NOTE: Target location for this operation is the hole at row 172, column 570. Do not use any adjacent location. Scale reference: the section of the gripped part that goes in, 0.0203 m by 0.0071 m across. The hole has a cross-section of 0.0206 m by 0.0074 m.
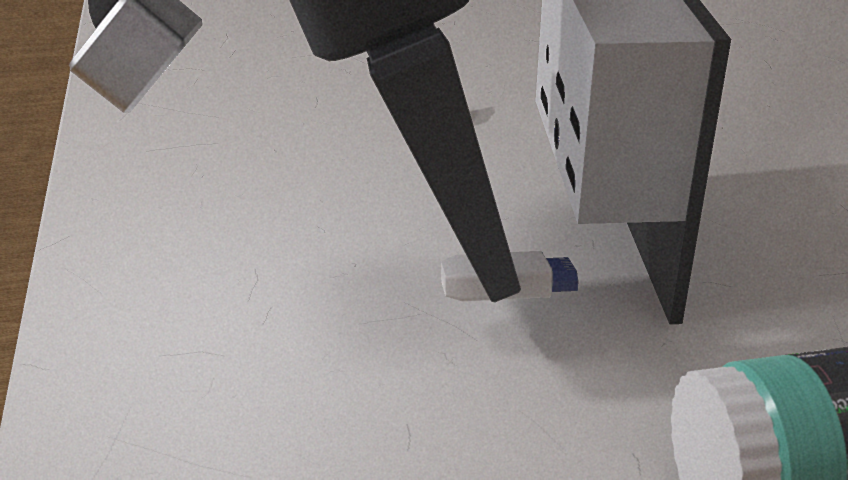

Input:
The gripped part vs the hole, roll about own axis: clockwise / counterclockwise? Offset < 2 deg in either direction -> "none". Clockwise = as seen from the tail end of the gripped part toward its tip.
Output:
counterclockwise
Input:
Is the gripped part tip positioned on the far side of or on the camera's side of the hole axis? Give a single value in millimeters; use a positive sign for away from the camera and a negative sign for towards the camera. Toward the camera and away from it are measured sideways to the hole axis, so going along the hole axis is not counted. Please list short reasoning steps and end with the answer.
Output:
Tip at (572, 272), hole at (570, 172)
Gap along the axis ≈ 2.0 mm
Pushed straight in, it lands at (577, 272)
Its miss has a component of 4.6 px towards the camera
Scale that way ≈ 0.51 px/mm
Offset = 4.6 / 0.51 = 9.0 mm
Final answer: -9.0
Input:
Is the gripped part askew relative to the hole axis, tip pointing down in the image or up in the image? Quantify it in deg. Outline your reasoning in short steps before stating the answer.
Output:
Tip at (572, 272)
30 mm back along its center line: (494, 276)
If it were straight, that would be at (493, 274)
The difference has a component of 1.3 px down in the image
At about 2.65 px/mm, that's 1.3 / 2.65 = 0.5 mm
Its tail end leans asin(0.5 / 30) = 1° that way, so its tip points up in the image
Final answer: up, 1 deg
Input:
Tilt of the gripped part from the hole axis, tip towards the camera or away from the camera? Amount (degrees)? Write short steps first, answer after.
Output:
If it were straight, the gripped part would be seen about 79° from end-on
It's seen about 78° from end-on
Its tail end leans 79 - 78 = 1° towards the camera, so its tip points away from the camera
Final answer: away, 1 deg
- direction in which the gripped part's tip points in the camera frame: [1.00, -0.05, 0.08]
